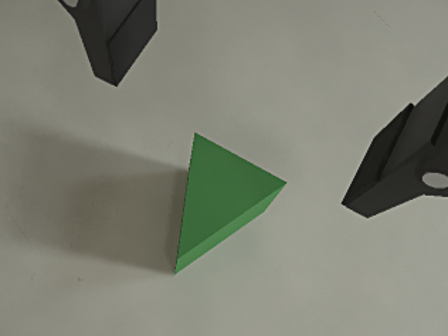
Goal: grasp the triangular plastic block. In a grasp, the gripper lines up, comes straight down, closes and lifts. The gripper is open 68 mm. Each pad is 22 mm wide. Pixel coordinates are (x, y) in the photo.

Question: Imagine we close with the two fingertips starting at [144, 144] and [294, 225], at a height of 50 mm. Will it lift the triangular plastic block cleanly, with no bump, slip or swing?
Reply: No
